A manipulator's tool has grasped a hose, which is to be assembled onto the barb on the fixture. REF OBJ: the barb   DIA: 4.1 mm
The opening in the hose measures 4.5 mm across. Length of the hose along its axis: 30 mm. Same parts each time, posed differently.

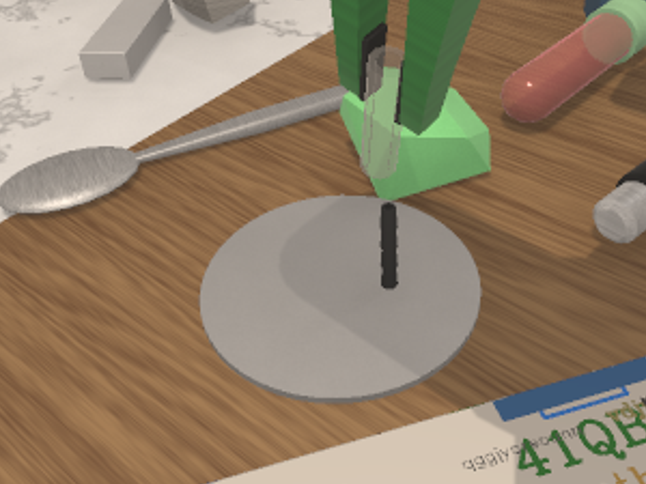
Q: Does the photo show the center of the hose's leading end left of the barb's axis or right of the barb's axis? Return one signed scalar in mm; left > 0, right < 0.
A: 2.1
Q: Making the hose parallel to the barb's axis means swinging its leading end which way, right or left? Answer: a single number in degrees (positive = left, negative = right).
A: -4
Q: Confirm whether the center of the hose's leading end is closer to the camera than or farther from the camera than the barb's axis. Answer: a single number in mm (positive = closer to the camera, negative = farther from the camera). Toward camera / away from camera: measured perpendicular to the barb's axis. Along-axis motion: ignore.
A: 2.4
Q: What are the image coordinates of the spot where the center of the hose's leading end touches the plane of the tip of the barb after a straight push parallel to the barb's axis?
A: [379, 214]
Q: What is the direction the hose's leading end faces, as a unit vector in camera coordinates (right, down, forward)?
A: [-0.01, 0.58, 0.81]

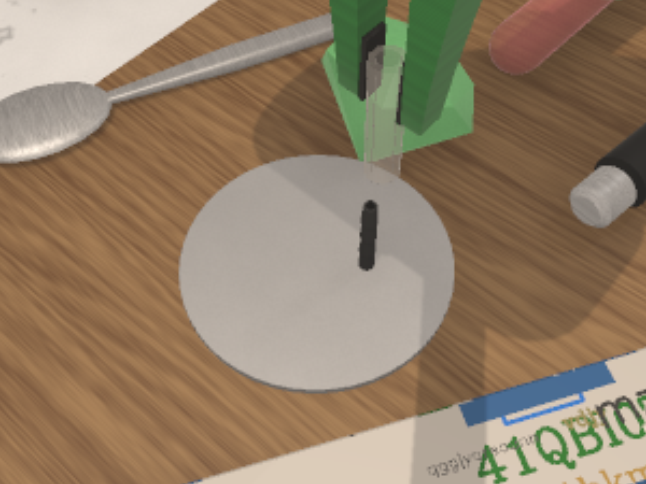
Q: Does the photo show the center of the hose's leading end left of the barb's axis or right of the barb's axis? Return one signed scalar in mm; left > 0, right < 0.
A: -1.8
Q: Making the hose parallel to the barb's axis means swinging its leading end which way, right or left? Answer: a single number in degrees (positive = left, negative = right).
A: 1
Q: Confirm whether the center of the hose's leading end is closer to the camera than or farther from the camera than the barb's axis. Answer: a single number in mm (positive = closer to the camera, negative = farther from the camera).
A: 0.3
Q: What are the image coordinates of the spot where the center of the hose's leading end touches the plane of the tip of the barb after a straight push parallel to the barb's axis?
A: [378, 207]
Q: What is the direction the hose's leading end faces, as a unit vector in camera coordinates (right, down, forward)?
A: [0.01, 0.64, 0.77]

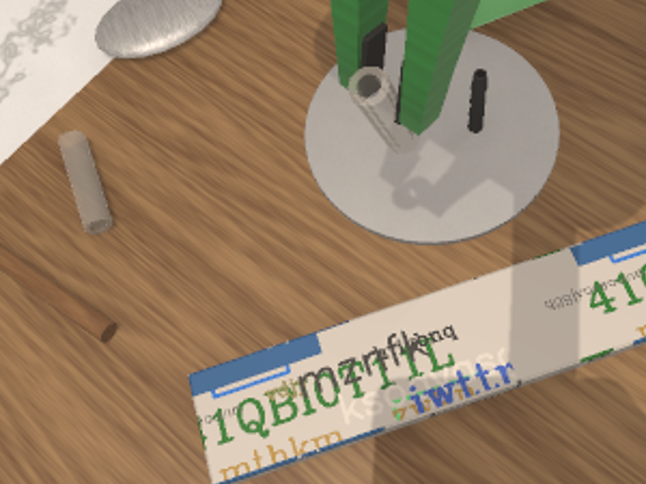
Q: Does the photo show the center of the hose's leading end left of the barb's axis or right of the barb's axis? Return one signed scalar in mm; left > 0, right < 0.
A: 17.0
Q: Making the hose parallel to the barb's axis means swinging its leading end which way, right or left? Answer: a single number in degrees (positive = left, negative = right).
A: 9
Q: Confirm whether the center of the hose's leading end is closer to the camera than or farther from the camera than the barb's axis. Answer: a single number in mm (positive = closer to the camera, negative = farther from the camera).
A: 25.9
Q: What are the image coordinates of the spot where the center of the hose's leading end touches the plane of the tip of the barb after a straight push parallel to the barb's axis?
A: [405, 167]
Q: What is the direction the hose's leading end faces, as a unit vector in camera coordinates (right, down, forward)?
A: [0.29, 0.23, 0.93]

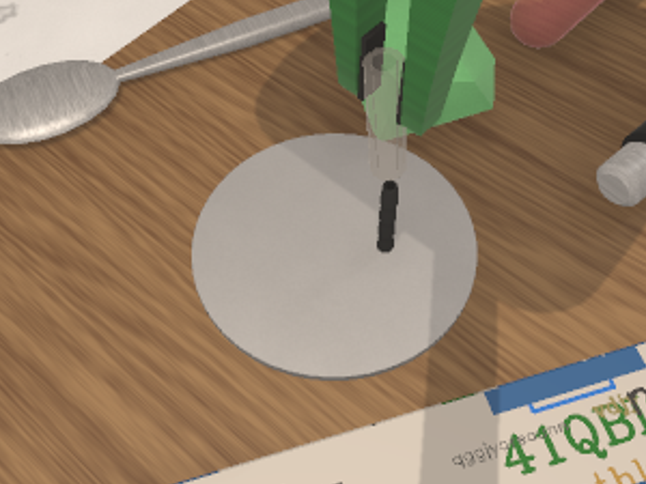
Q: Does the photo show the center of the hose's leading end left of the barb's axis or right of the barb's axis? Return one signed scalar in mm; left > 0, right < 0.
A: 0.8
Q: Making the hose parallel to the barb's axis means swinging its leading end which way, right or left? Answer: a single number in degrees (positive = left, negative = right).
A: 4
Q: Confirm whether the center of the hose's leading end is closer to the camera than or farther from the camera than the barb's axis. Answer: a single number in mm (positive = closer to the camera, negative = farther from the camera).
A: -1.4
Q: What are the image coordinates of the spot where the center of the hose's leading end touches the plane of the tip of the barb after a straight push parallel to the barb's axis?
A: [387, 180]
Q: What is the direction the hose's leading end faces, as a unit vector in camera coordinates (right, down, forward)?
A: [0.08, 0.59, 0.80]
